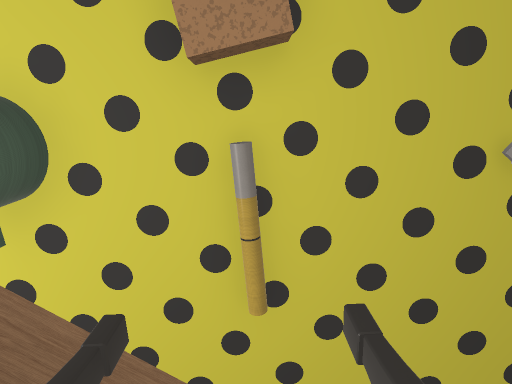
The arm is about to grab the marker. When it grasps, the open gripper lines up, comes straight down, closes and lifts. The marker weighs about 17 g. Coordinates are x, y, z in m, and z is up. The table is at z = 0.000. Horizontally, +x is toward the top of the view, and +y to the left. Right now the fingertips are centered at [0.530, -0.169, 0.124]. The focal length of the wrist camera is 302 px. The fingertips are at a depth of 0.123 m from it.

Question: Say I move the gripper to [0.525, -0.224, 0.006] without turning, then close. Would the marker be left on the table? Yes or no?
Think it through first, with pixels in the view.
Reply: Open fingertips: [256, 232] and [367, 227]
Their height above the table: 0.006 m
Way in: a finger hits the marker at [249, 229].
Answer: Yes

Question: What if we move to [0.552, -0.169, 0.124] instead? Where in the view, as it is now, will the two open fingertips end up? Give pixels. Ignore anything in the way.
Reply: [121, 279] and [347, 270]

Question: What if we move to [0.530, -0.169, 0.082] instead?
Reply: [158, 275] and [320, 268]

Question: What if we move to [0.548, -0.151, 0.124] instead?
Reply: [74, 289] and [298, 280]

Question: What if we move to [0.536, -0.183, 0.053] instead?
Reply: [192, 243] and [332, 237]

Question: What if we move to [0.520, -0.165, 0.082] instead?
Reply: [152, 291] and [312, 284]

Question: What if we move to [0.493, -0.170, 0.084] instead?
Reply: [162, 337] and [318, 330]

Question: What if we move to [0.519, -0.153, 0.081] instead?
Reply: [131, 293] and [289, 286]
